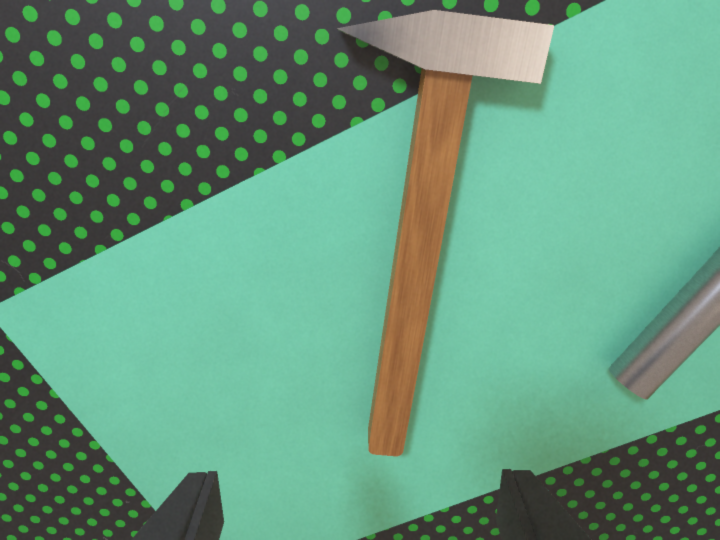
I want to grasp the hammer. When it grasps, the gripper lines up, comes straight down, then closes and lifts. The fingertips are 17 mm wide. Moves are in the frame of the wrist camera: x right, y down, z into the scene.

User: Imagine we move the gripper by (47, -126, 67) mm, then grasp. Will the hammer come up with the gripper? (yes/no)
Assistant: no

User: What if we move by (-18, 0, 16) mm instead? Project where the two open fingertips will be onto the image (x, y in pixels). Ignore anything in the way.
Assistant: (171, 471) and (418, 470)

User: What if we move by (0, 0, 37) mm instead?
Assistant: (251, 446) and (468, 445)

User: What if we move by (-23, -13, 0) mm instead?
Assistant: (130, 444) and (407, 442)

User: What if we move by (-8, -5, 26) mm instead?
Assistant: (219, 442) and (450, 440)

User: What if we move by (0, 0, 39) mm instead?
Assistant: (253, 444) and (466, 442)

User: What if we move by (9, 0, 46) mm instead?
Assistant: (283, 437) and (489, 436)
